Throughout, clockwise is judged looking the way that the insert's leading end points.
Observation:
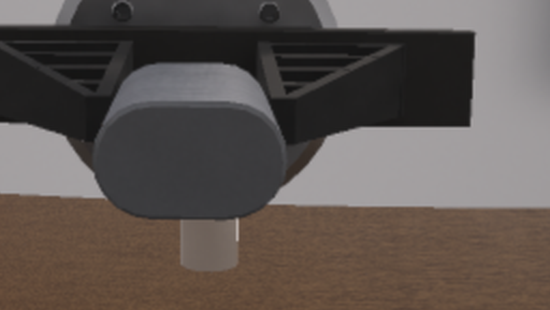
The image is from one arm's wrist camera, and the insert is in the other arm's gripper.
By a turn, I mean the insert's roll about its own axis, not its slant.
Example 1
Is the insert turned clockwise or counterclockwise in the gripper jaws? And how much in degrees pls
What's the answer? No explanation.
0 degrees
